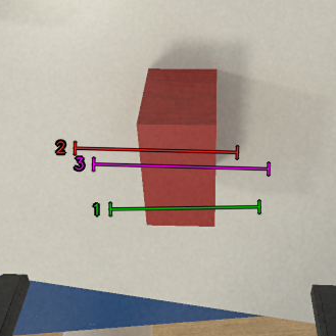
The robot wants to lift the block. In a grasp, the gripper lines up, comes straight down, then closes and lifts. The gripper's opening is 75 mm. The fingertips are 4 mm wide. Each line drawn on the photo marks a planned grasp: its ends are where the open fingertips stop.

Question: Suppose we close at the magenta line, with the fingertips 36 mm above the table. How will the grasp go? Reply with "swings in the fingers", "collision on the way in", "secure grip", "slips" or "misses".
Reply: secure grip
